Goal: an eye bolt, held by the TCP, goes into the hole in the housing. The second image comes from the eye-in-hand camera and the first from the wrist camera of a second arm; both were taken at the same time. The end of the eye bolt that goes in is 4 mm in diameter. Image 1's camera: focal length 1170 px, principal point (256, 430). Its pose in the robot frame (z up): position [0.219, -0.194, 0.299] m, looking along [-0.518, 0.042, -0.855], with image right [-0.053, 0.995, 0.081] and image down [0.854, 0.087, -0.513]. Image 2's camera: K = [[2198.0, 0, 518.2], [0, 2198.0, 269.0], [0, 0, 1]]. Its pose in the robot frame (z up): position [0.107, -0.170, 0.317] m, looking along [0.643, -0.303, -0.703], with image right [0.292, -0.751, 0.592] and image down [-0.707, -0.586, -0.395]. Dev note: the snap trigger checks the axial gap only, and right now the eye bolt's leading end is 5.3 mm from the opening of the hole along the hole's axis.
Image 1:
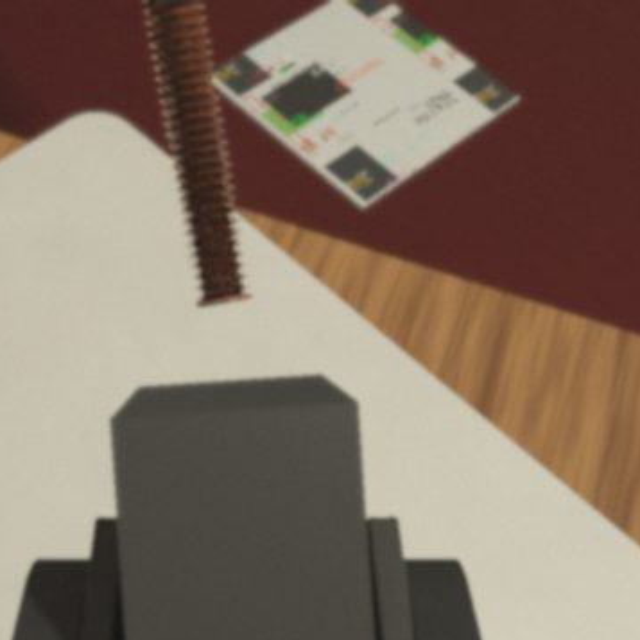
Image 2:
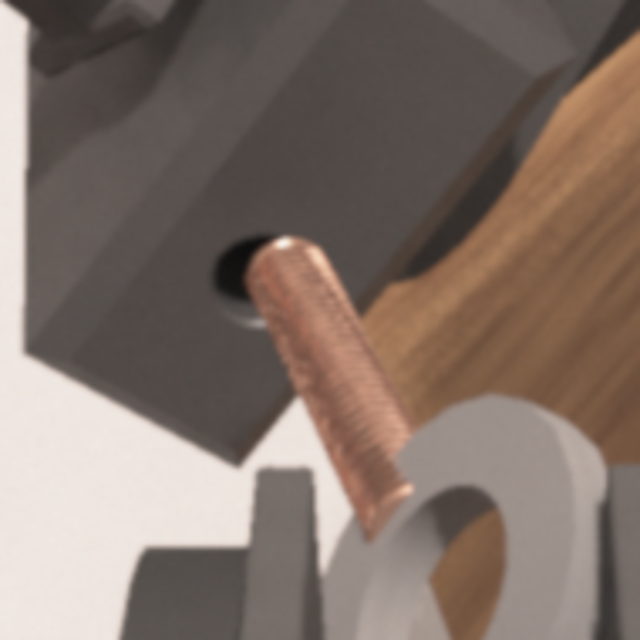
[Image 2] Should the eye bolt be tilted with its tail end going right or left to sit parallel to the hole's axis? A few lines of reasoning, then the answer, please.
Leading end at (287, 273)
20 mm back along its center line: (402, 502)
If it were straight, that would be at (336, 510)
The difference has a component of 66.6 px right
At about 25.06 px/mm, that's 66.6 / 25.06 = 2.7 mm
Its tail end leans asin(2.7 / 20) = 8° that way, so its leading end points left
Final answer: Left
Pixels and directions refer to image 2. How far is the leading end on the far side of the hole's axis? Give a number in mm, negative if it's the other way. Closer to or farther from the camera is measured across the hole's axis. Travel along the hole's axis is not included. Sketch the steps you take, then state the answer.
Image 2: leading end at (287, 273), hole at (261, 281)
Image 1: leading end at (224, 303), hole at (208, 385)
Let g be the gap along the axis, d the offset away from image 2's camera, and s the offset to the right in image 2
s ≈ 1.3 mm
In image 2 it looks -0.1 mm out along the axis: 0.48 g + 0.88 d - 0.01 s = -0.1
In image 1 it looks 5.4 mm out along the axis: 1.0 g - 0.01 d + 0.01 s = 5.4
Solving: g = 5.4 mm, d = -3.0 mm
Final answer: -3.0
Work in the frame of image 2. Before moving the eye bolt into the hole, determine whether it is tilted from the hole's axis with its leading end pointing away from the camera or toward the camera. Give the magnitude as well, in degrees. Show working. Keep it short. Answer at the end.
If it were straight, the eye bolt would be seen about 29° from end-on
It's seen about 31° from end-on
Its tail end leans 31 - 29 = 2° away from the camera, so its leading end points toward the camera
Final answer: 2° toward
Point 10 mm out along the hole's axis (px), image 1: (198, 240)
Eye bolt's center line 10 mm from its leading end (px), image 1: (198, 152)
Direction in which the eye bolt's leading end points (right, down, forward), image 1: [0.17, 0.98, 0.12]
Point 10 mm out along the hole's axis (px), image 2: (280, 383)
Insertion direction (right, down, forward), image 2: [-0.19, -0.47, 0.86]
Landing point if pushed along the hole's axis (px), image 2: (276, 223)
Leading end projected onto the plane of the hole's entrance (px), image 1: (230, 383)
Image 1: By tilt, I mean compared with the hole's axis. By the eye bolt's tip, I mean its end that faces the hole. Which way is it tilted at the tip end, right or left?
right
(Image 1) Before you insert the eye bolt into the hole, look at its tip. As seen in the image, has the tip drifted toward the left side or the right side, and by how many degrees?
The right side, 6 degrees
